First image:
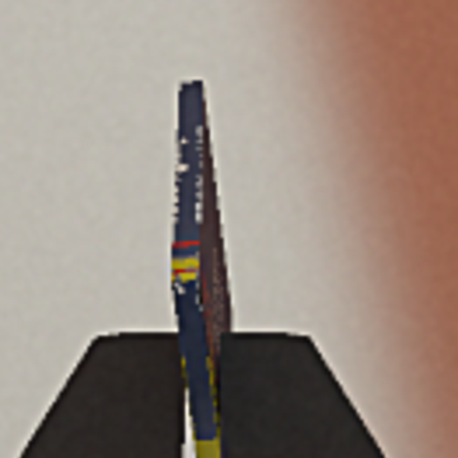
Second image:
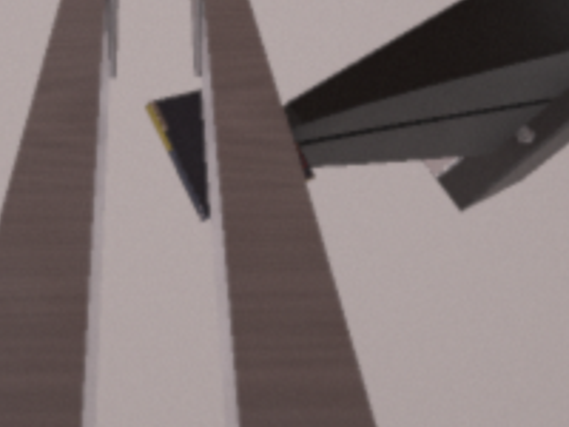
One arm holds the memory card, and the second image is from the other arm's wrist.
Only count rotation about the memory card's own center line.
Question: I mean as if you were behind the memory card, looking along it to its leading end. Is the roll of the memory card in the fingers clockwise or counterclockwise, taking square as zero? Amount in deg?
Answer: 7° counterclockwise
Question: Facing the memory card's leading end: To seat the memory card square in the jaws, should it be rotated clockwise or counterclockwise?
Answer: counterclockwise
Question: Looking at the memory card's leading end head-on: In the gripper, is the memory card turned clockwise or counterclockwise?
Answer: clockwise
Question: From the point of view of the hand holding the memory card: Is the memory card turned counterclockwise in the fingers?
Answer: yes
